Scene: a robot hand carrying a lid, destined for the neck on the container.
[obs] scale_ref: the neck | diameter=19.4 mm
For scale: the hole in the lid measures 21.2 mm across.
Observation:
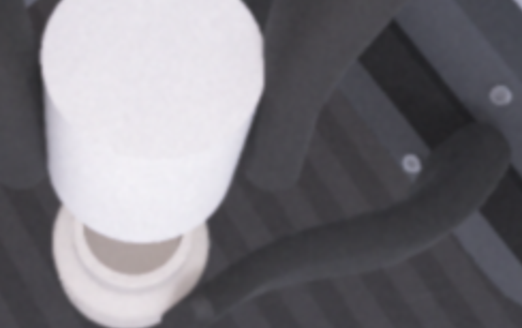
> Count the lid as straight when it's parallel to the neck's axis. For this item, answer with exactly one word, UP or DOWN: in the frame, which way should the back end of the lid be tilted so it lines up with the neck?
DOWN

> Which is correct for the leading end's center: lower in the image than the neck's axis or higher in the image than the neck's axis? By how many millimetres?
3.6 mm higher

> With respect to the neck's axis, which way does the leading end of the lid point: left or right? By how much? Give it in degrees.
1.4° left

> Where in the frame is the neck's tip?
[133, 225]

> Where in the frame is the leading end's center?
[140, 155]

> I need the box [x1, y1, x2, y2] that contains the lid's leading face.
[47, 73, 232, 242]

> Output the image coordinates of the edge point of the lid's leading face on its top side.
[139, 73]

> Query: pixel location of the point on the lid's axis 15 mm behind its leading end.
[148, 101]

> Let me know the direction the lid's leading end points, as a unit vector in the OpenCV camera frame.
[-0.05, 0.33, 0.94]

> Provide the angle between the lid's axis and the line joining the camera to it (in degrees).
25.1

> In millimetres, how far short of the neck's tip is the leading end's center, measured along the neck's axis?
Hard to tell from nearly end-on: probably 20 to 37 mm. A side view would help.

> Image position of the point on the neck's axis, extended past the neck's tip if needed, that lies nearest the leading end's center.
[140, 183]

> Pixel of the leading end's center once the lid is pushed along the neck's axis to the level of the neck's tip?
[133, 202]

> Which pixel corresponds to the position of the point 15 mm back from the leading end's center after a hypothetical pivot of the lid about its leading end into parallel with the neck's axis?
[145, 123]
